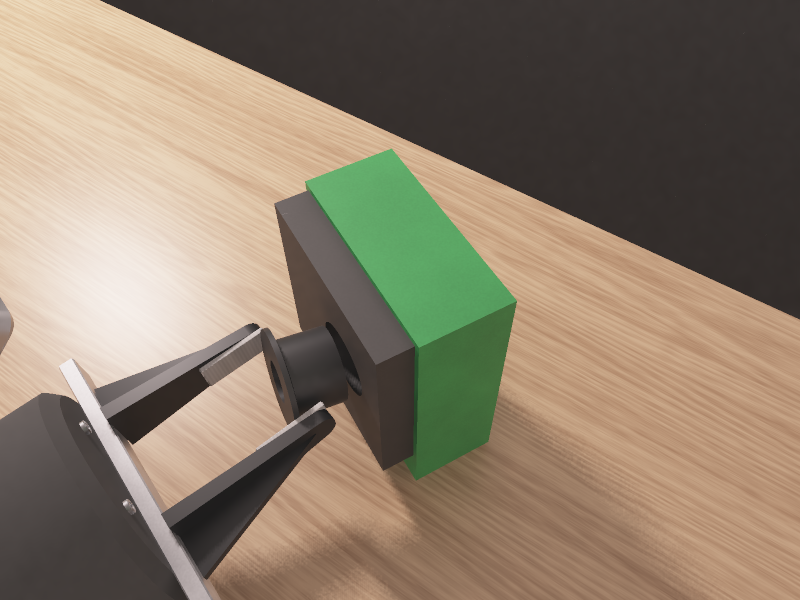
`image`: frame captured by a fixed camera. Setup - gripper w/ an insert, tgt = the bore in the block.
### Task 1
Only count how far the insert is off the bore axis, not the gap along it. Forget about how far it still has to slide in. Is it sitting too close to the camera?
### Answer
No
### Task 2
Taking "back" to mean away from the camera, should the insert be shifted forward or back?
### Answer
forward
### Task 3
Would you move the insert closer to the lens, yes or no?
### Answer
Yes
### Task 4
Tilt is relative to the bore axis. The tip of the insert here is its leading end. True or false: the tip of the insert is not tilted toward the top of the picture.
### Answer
True
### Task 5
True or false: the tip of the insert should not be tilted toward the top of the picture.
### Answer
False
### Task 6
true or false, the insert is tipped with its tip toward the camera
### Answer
false
